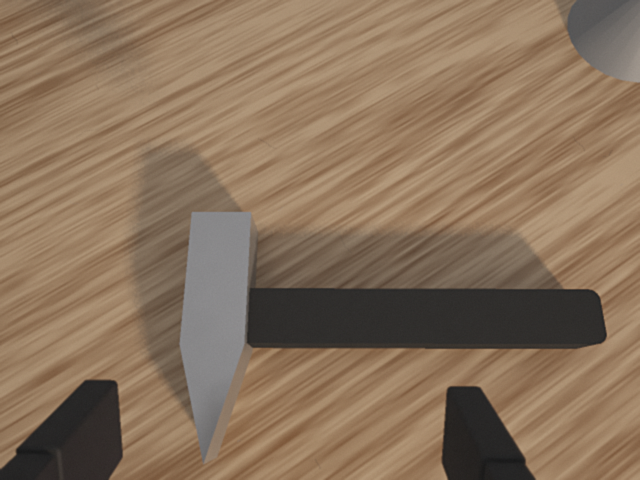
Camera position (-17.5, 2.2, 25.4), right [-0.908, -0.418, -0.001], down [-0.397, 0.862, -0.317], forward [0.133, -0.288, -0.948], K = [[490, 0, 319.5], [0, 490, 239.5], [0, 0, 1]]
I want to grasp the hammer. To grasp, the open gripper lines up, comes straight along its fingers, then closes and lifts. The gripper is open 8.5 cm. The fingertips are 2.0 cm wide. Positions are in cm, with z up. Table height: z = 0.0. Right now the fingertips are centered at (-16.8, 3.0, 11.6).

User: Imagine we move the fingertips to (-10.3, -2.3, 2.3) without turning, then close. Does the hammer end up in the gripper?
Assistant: Yes

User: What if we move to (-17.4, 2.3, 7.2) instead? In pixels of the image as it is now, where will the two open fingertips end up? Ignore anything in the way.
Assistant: (194, 404) and (436, 408)

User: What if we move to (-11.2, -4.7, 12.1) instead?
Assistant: (94, 104) and (365, 108)
